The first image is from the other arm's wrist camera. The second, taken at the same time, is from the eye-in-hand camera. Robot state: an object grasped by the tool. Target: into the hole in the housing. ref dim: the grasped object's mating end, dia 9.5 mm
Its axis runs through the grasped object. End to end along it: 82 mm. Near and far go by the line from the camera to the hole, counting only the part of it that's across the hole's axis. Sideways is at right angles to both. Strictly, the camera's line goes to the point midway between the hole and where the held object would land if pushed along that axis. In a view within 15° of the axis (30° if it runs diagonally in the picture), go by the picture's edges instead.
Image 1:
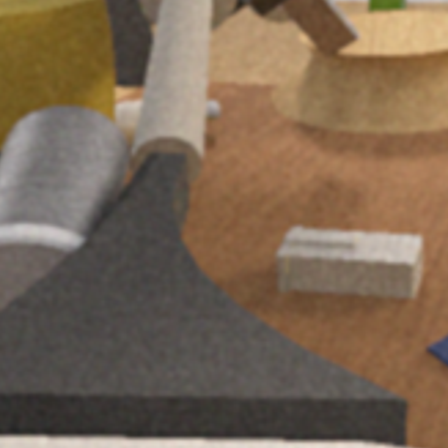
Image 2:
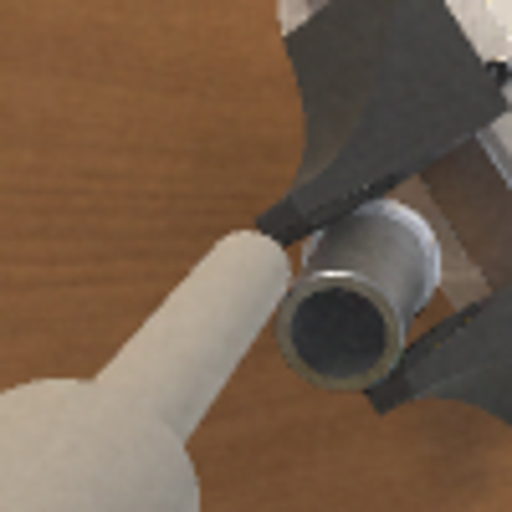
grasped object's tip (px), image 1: x=166, y=164
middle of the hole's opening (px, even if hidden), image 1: x=68, y=153
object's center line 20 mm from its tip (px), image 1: x=176, y=85
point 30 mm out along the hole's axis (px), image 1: x=102, y=44
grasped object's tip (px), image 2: x=249, y=271
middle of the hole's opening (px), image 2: x=338, y=333
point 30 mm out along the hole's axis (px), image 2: x=280, y=454
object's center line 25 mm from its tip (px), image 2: x=185, y=353
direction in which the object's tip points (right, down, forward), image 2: [0.02, -0.27, 0.96]
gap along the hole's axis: 0.2 mm
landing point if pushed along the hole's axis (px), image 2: x=249, y=270
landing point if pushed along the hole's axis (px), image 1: x=166, y=166
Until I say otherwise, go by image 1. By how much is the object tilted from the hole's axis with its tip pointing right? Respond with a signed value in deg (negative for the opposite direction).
-1
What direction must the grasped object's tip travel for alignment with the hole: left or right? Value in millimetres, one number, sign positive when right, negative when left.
-12.5
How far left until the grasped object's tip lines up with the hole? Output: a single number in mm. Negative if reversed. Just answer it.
12.5
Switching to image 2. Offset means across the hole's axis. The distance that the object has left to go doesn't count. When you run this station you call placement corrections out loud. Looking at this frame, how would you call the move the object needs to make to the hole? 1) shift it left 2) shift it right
2
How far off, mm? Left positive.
12.4 mm
